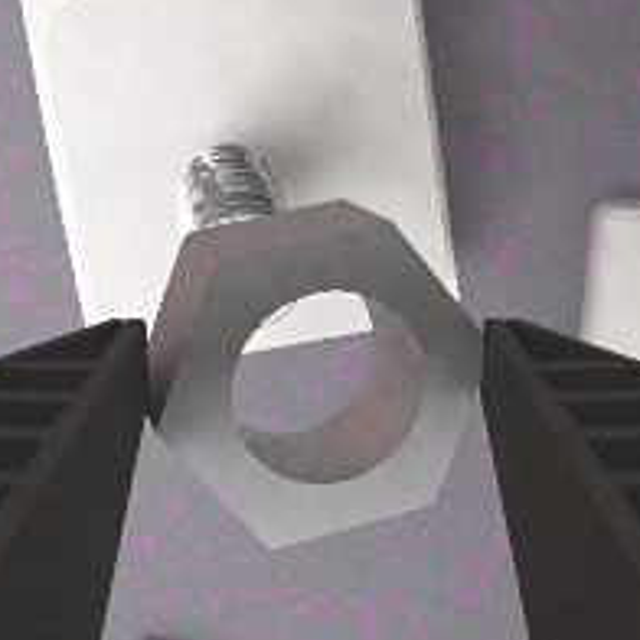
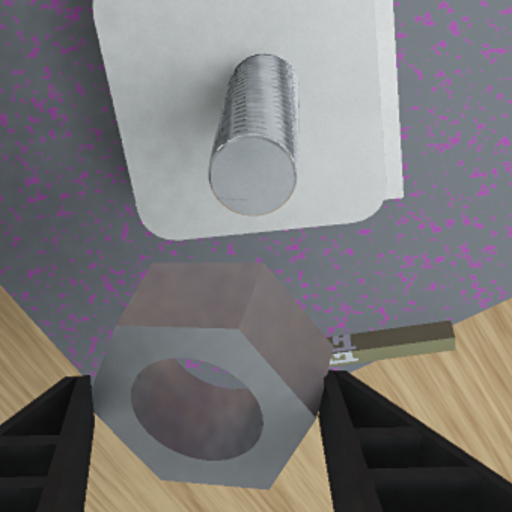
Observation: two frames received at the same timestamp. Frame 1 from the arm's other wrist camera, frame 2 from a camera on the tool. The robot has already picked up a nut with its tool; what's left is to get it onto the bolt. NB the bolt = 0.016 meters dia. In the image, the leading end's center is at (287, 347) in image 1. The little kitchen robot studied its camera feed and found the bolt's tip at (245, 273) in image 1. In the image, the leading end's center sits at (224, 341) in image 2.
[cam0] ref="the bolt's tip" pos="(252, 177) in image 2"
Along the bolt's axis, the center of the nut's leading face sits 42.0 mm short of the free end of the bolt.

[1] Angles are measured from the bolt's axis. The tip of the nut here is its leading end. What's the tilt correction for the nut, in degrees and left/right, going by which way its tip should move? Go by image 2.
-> 9° left
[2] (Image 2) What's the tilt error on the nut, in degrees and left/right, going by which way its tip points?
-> 9° right
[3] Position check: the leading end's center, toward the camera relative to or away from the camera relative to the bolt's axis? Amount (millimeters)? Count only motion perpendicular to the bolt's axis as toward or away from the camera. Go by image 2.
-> Away, 5.2 mm
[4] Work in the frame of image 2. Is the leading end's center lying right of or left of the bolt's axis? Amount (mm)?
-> Left, 0.9 mm
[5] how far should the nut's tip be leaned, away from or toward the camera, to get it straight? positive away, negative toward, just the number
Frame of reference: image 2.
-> +5°
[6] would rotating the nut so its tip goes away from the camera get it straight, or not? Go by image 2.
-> yes
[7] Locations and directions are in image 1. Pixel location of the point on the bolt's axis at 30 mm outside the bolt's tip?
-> (262, 355)
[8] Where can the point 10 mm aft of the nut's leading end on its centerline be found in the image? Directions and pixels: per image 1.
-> (318, 377)
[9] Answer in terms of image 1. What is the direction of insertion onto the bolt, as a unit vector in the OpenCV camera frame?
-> [-0.11, -0.25, 0.96]
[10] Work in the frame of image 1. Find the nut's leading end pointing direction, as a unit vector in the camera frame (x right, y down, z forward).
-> [-0.28, -0.16, 0.94]
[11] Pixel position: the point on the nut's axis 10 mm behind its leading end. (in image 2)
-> (203, 391)
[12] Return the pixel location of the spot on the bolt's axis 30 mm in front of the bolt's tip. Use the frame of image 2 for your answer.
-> (240, 264)
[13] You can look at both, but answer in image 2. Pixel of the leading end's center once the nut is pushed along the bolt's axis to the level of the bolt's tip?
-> (243, 204)
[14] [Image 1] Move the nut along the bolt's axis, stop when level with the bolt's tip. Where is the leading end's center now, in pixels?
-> (256, 234)
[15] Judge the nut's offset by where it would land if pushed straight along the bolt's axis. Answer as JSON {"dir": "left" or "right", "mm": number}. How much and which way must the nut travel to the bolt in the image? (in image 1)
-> {"dir": "left", "mm": 2.5}
